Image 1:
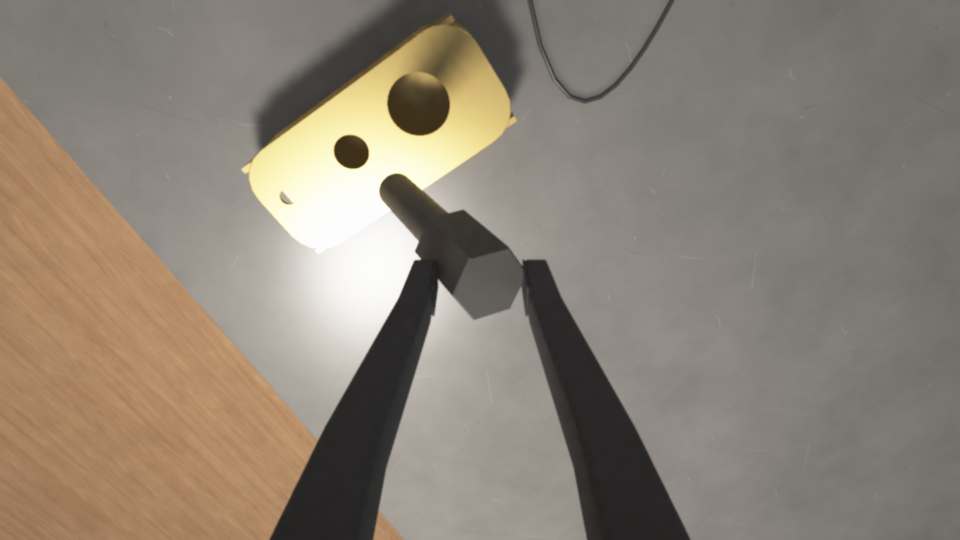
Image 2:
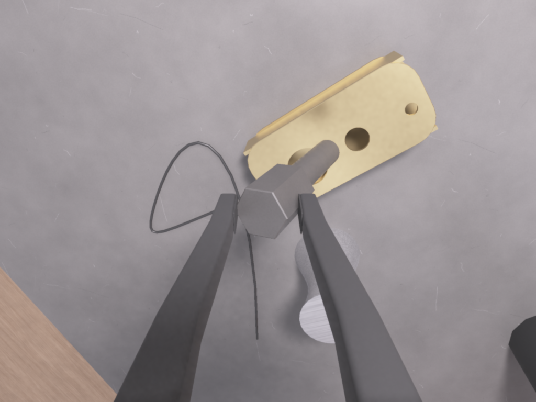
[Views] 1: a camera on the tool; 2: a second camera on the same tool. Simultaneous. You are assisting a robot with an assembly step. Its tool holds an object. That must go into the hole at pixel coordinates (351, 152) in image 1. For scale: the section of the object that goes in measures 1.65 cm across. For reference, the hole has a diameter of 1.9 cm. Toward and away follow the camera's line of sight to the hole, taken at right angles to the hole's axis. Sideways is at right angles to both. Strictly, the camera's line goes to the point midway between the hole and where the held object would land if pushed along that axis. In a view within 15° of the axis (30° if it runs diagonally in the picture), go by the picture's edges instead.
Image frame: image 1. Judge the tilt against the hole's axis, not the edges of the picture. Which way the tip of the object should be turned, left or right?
It should be turned to the right.
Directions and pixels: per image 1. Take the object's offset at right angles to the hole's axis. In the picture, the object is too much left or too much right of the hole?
Too much right
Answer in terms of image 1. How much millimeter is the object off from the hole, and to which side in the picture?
26 mm to the right
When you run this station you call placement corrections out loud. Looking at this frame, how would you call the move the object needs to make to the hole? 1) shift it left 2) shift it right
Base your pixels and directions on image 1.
1
